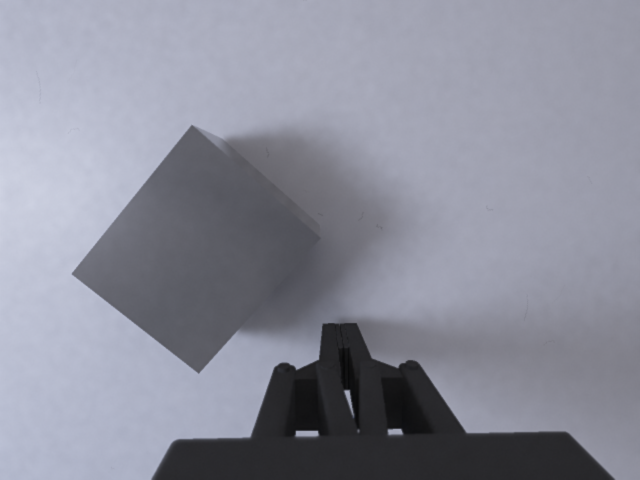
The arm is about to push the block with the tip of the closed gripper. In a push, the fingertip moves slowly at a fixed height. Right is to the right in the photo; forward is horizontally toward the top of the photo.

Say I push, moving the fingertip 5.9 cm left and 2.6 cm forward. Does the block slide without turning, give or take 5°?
No.

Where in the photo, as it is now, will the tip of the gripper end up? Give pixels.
(213, 291)

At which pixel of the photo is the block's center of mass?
(211, 246)
